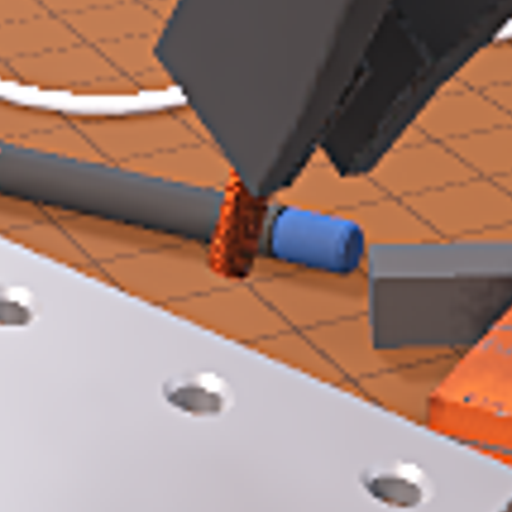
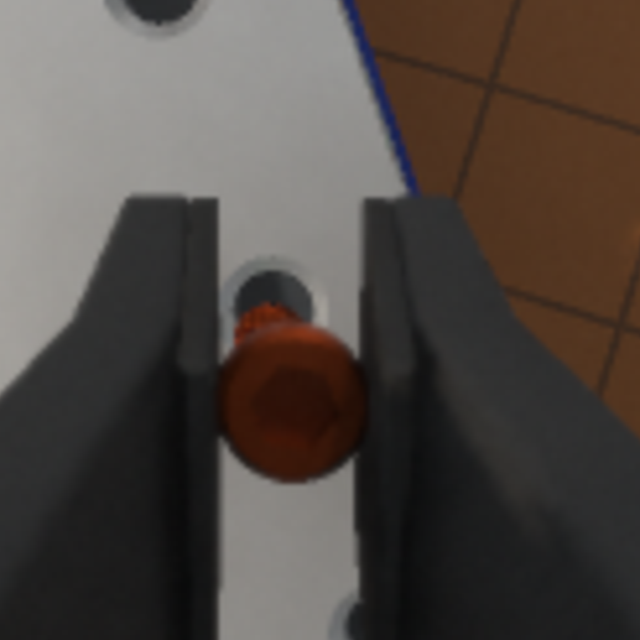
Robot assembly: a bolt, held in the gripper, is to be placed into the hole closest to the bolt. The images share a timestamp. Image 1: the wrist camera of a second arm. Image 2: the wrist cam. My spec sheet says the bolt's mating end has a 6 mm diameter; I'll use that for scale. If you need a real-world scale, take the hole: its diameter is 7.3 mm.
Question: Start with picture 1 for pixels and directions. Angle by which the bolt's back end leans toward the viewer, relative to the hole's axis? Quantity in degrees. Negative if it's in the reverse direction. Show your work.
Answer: Leading end at [228, 269]
10 mm back along its center line: [246, 201]
If it were straight, that would be at [239, 202]
The difference has a component of 2.9 px away from the viewer
At about 3.9 px/mm, that's 2.9 / 3.9 = 0.7 mm
Its back end leans asin(0.7 / 10) = 4° that way, so its leading end points toward the viewer
Answer: -4

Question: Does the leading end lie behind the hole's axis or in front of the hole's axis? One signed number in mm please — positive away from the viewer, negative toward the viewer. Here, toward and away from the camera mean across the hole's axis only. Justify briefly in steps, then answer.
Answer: Leading end at [228, 269], hole at [198, 392]
Gap along the axis ≈ 19.6 mm
Pushed straight in, it lands at [207, 392]
Its miss has a component of 2.3 px away from the viewer
Scale that way ≈ 4.14 px/mm
Offset = 2.3 / 4.14 = 0.6 mm
Answer: +0.6

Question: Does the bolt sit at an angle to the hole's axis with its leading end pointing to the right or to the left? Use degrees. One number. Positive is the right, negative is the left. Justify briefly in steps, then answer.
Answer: Leading end at [228, 269]
10 mm back along its center line: [246, 201]
If it were straight, that would be at [239, 202]
The difference has a component of 5.9 px to the right
At about 7.84 px/mm, that's 5.9 / 7.84 = 0.8 mm
Its back end leans asin(0.8 / 10) = 5° that way, so its leading end points to the left
Answer: -5
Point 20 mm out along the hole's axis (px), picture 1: [219, 267]
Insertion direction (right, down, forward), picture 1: [-0.21, 0.75, 0.63]
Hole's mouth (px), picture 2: [272, 312]
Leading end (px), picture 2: [270, 341]
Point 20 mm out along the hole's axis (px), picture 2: [255, 335]
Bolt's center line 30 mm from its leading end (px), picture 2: [290, 394]
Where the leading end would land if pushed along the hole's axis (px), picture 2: [285, 317]
